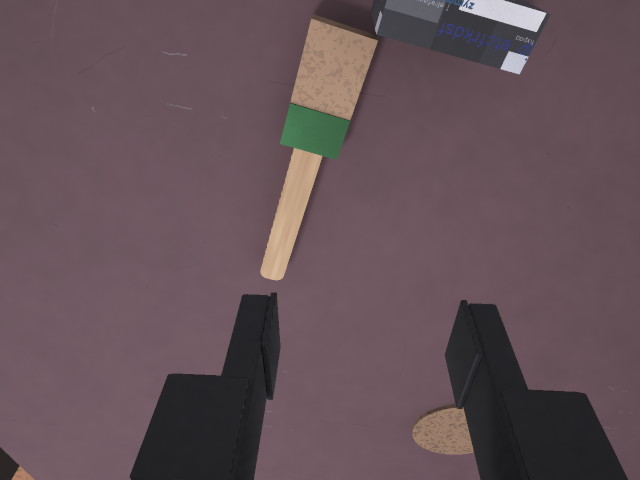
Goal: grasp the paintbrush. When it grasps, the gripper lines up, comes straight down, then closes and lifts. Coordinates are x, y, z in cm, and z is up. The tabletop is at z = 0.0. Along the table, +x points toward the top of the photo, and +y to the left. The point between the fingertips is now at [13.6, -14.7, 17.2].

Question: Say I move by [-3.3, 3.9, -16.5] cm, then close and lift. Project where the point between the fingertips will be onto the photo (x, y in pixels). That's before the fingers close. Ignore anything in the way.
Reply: [288, 156]

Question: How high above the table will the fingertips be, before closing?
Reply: 0.6 cm

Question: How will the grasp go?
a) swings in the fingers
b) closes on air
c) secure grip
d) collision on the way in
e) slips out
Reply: d

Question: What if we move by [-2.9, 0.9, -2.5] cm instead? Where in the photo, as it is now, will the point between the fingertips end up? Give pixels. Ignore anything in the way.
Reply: [332, 323]

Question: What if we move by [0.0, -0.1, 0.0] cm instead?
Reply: [368, 324]

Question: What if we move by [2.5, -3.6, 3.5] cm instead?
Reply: [585, 388]

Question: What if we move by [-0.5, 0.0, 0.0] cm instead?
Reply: [363, 336]

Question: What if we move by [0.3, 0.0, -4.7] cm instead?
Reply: [360, 218]

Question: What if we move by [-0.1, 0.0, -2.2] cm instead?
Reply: [362, 272]

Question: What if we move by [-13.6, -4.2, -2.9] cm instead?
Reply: [427, 459]

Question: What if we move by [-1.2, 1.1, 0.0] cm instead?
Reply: [324, 349]
